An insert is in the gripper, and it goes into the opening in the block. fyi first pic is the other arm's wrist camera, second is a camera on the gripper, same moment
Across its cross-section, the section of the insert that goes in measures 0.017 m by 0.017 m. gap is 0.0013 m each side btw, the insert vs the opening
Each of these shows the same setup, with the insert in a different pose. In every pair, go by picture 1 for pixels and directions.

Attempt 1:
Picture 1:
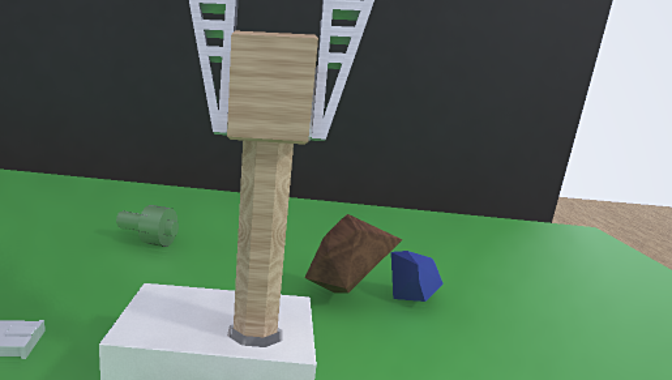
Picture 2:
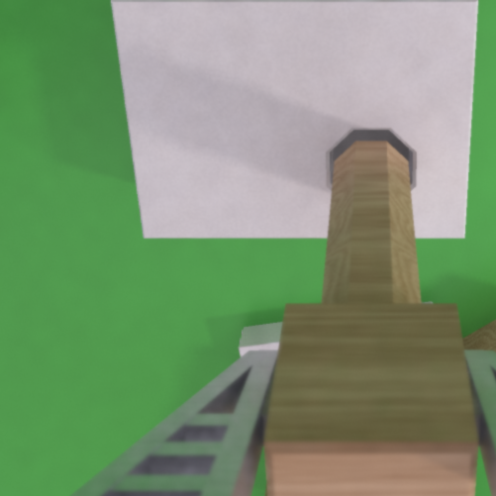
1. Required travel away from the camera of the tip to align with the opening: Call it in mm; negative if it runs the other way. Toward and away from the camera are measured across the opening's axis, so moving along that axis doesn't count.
0.0

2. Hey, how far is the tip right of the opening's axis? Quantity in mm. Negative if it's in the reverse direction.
0.0

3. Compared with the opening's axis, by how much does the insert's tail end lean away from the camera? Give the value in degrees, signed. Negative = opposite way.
0.0

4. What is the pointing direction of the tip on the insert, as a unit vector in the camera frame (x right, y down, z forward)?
[-0.05, 0.94, 0.33]

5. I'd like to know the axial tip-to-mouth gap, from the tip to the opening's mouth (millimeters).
2.9

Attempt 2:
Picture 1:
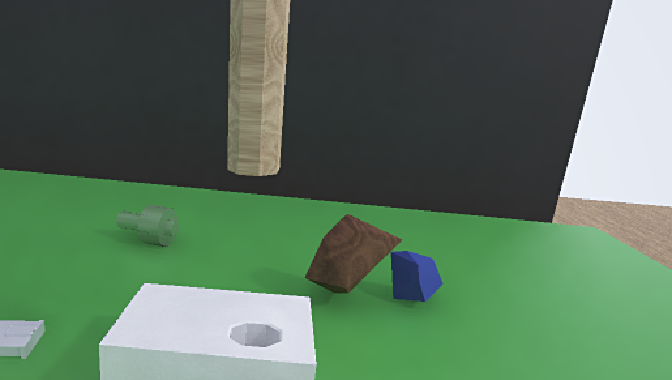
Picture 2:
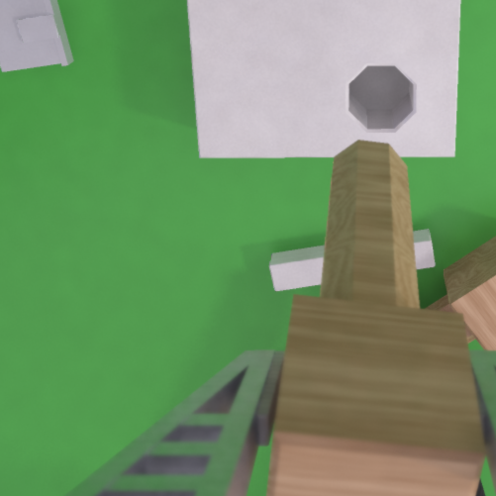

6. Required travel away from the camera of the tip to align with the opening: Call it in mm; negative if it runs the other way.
1.1

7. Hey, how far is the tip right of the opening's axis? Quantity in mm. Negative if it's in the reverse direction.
-4.5

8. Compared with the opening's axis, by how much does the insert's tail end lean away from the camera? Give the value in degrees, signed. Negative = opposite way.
-5.3

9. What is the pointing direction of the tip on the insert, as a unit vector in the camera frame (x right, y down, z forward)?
[-0.03, 0.91, 0.42]

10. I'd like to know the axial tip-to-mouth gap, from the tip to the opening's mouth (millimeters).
64.0

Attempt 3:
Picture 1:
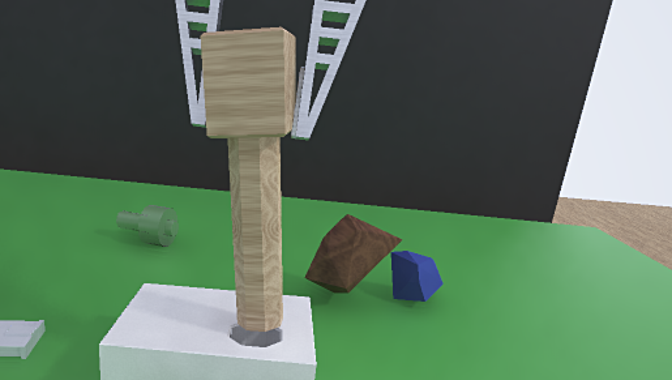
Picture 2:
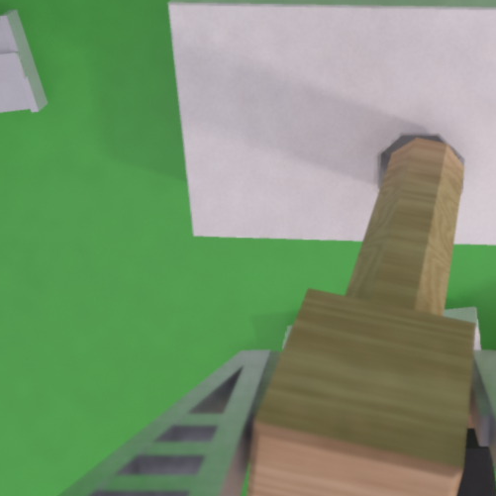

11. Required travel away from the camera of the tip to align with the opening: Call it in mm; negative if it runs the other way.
-2.3

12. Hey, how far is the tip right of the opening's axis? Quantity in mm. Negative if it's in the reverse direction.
1.7

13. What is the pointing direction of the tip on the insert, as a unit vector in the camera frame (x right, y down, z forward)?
[0.04, 0.94, 0.33]

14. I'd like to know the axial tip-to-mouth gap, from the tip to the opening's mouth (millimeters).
4.2

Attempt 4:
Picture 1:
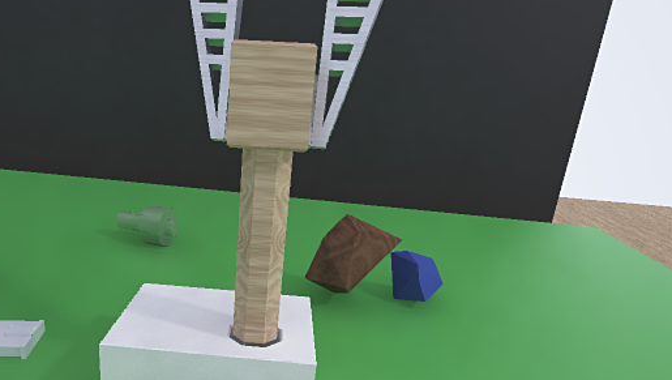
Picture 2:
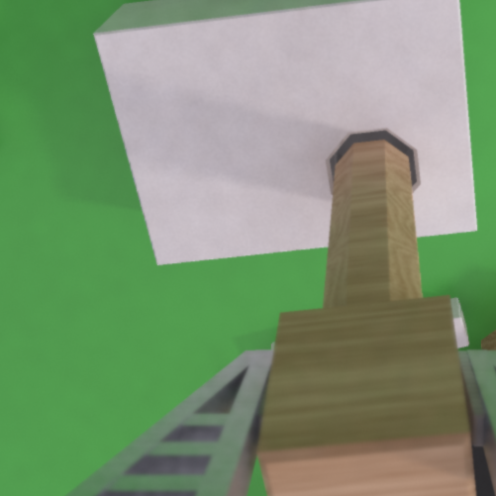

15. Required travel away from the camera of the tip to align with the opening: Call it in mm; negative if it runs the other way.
0.4

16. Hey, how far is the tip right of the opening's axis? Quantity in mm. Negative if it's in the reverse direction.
0.0

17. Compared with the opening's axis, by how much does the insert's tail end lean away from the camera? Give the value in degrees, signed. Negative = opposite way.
0.0

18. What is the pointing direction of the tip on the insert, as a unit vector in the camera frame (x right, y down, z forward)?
[-0.05, 0.94, 0.33]

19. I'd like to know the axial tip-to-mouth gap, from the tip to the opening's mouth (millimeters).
0.5

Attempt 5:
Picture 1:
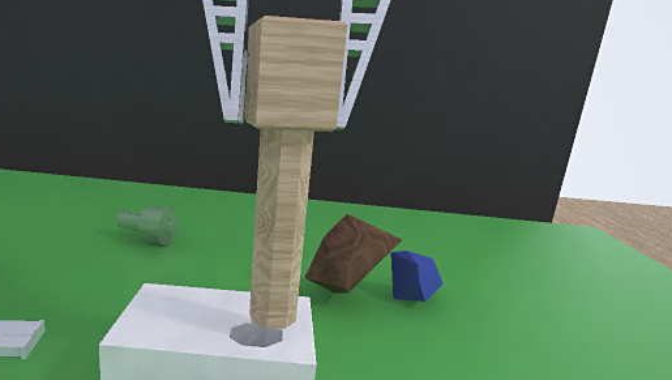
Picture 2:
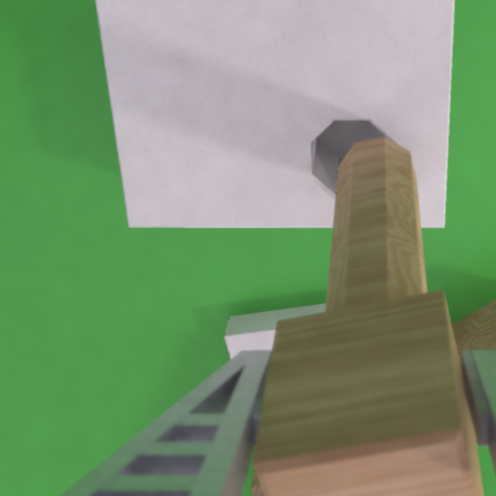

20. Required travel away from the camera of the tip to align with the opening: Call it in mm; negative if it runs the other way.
0.0

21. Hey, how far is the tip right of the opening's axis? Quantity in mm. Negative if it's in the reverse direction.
6.1

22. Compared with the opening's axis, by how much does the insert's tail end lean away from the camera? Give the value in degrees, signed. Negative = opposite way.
-0.3

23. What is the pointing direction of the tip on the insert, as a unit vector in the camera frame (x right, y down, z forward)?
[-0.05, 0.94, 0.34]

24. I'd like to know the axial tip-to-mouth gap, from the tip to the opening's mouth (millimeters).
7.2
